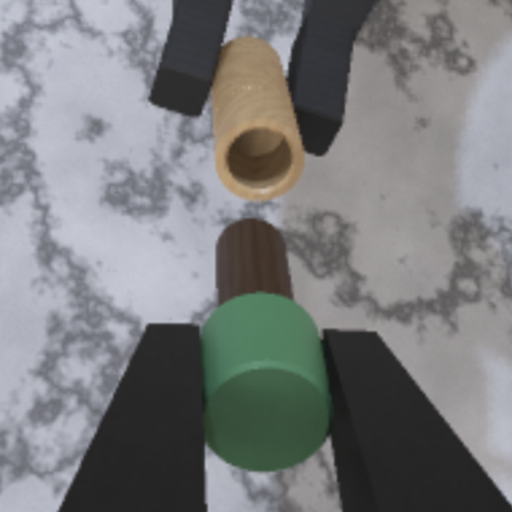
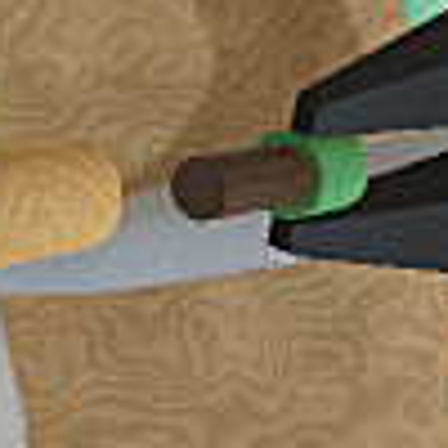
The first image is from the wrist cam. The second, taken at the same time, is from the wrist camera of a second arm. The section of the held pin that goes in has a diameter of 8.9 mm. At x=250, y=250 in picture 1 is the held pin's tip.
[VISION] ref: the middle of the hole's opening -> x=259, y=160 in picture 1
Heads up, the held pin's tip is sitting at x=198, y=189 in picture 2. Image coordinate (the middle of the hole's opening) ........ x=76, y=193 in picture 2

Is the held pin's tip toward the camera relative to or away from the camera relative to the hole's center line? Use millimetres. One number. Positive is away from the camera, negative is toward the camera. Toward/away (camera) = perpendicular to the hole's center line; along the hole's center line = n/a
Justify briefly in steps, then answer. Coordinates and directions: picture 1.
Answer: Picture 1: tip at x=250, y=250, hole at x=259, y=160
Picture 2: tip at x=198, y=189, hole at x=76, y=193
Let g be the gap along the axis, d the offset away from picture 1's camera, and s the offset to the right in picture 1
s ≈ -2.8 mm
In picture 1 it looks 10.9 mm out along the axis: 0.4 g + 0.92 d + 0.02 s = 10.9
In picture 2 it looks 16.0 mm out along the axis: 0.65 g - 0.61 d + 0.45 s = 16.0
Solving: g = 26.8 mm, d = 0.3 mm
Final answer: 0.3
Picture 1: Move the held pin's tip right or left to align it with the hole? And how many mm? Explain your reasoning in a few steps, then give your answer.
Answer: Tip at x=250, y=250, hole at x=259, y=160
Gap along the axis ≈ 26.9 mm
Pushed straight in, it lands at x=241, y=164
Its miss has a component of 18.7 px left
Scale that way ≈ 6.72 px/mm
Offset = 18.7 / 6.72 = 2.8 mm
Final answer: 2.8 mm right
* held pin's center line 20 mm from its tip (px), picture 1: x=258, y=338
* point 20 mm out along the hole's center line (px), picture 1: x=268, y=221
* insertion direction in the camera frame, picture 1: [-0.02, -0.38, 0.93]
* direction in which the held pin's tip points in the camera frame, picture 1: [-0.02, -0.38, 0.93]
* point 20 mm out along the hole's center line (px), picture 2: x=176, y=176
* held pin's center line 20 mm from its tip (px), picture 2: x=278, y=175
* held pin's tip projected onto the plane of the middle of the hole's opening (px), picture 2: x=68, y=212
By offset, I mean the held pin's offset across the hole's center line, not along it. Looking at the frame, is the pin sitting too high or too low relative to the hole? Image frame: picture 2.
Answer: Too low
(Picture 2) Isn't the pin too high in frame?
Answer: No
